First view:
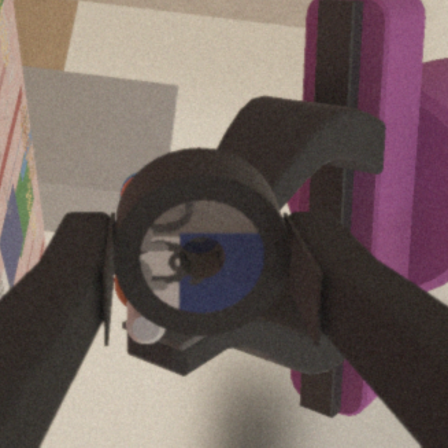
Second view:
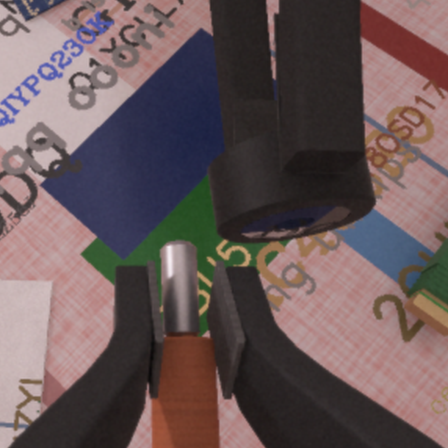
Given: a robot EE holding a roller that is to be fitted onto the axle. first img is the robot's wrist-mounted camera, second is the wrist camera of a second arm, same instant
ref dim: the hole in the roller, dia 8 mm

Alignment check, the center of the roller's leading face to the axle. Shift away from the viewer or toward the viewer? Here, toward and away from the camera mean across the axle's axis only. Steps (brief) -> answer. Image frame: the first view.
The first view: leading end at (196, 222), axle at (145, 328)
The second view: leading end at (293, 223), axle at (178, 243)
Let g be the gap along the axis, d the offset away from the first view's camera, and s the offset to the right in the first view
s ≈ 11.5 mm
In the first view it looks -19.0 mm out along the axis: 0.44 g + 0.9 d - 0.07 s = -19.0
In the second view it looks 3.1 mm out along the axis: 0.97 g + 0.06 d + 0.25 s = 3.1
Solving: g = 1.5 mm, d = -21.0 mm
=> Away

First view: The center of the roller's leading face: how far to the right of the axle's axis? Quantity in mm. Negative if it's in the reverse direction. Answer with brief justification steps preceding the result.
Leading end at (196, 222), axle at (145, 328)
Gap along the axis ≈ 1.6 mm
Pushed straight on, it lands at (196, 219)
Its miss has a component of 59.6 px to the right
Scale that way ≈ 5.2 px/mm
Offset = 59.6 / 5.2 = 11.5 mm
=> 11.5

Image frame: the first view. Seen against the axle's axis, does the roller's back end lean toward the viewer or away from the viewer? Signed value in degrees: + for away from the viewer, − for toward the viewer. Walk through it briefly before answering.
Leading end at (196, 222)
10 mm back along its center line: (200, 247)
If it were straight, that would be at (200, 241)
The difference has a component of 5.4 px away from the viewer
At about 5.37 px/mm, that's 5.4 / 5.37 = 1.0 mm
Its back end leans asin(1.0 / 10) = 6° that way, so its leading end points toward the viewer
=> 6

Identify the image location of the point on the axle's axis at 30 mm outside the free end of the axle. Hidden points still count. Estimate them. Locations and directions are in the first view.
(147, 412)

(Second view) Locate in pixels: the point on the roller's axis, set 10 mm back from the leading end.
(285, 177)

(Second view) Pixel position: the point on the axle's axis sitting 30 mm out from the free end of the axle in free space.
(173, 117)

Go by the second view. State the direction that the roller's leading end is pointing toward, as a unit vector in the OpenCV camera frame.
[0.11, 0.97, -0.21]

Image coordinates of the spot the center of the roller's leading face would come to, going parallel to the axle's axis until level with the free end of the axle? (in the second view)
(294, 231)

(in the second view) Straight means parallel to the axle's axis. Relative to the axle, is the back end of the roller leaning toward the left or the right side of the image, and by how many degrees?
Toward the left side, 6 degrees

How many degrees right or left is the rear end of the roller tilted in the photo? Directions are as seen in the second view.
6° left.

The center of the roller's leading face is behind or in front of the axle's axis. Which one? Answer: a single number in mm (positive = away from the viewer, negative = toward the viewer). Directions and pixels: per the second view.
-3.5

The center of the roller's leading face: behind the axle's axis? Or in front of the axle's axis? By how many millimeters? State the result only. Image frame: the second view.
3.5 mm in front
